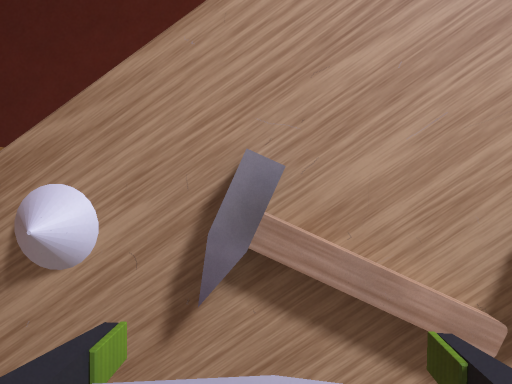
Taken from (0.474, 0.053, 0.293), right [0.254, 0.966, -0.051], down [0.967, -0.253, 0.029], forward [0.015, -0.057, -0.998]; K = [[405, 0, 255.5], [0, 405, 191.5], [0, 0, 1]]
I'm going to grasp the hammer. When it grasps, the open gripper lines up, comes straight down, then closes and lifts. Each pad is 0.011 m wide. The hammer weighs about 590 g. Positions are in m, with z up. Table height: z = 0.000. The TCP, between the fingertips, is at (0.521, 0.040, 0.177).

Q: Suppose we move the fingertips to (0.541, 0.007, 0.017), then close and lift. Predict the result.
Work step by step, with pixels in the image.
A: Open fingertips: (175, 288) and (300, 291)
Their height above the table: 0.017 m
Way in: clear.
The fingers overlap it by 0.011 m from their tips.
Width at the pads: 0.011 m
Once gripped, the pads press on it about 15° from head-on.
Weight: about 590 g
Center of mass: (253, 222), 0.055 m horizontally from the middle of where it's gripped
That's more twist than the pads can resist.
Answer: It swings in the fingers, since they grip too far from its center of mass.
